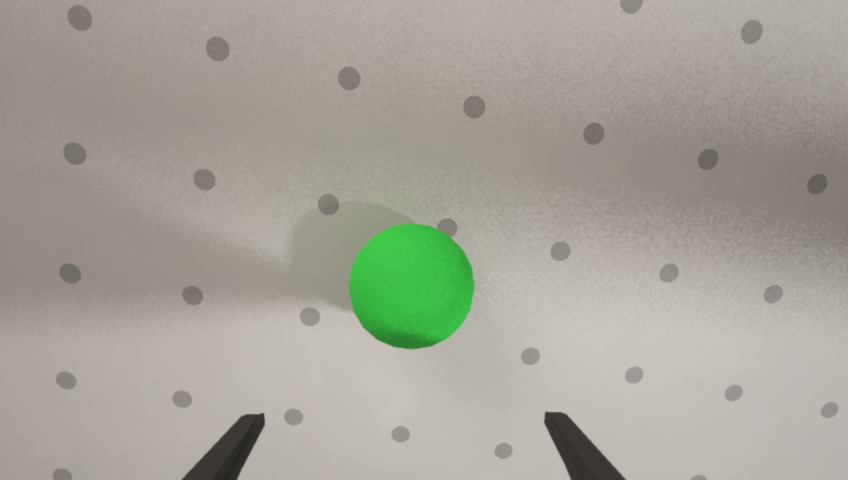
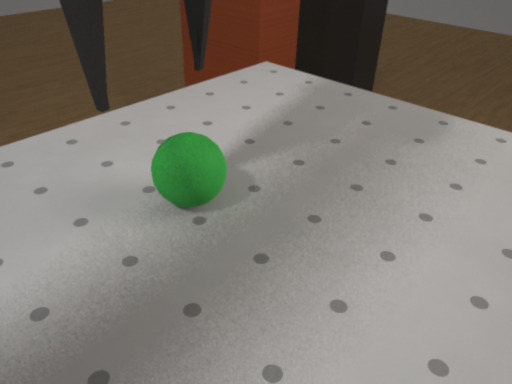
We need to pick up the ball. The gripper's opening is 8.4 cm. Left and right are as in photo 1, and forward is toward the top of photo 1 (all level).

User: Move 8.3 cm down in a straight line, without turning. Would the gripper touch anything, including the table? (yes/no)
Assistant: yes
